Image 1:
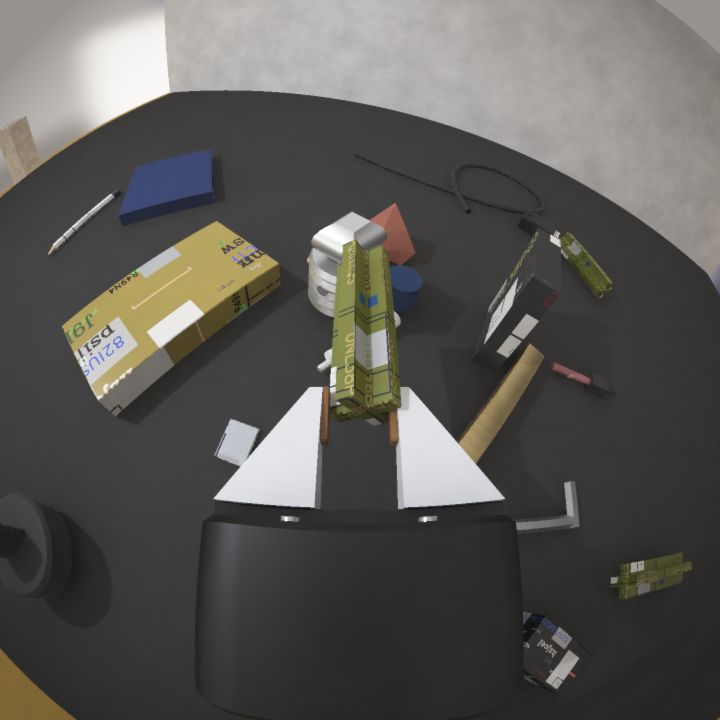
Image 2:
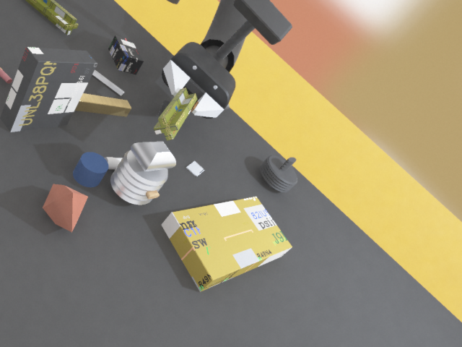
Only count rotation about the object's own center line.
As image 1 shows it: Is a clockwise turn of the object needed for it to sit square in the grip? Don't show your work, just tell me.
yes
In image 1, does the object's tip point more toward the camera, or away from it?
away
